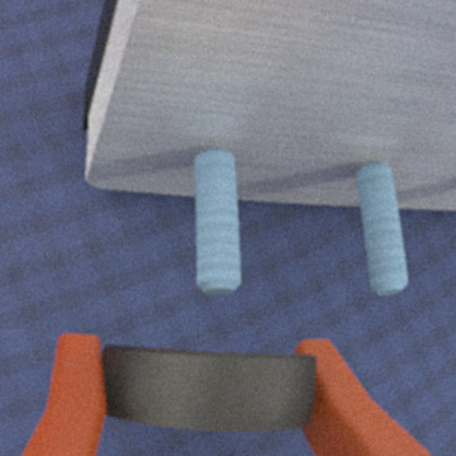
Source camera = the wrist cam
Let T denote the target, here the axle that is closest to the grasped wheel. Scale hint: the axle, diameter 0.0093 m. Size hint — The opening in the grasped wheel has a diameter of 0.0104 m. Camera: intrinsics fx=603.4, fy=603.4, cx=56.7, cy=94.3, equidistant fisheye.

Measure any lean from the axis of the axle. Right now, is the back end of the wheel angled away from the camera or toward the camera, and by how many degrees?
Away from the camera, 8 degrees

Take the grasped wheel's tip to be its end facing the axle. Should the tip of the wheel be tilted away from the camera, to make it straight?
Yes

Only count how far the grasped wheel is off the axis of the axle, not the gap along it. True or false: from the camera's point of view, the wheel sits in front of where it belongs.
True

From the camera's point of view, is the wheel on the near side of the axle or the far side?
The near side.

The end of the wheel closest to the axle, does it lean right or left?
It leans right.

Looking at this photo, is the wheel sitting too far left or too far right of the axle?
It's sitting too far left.
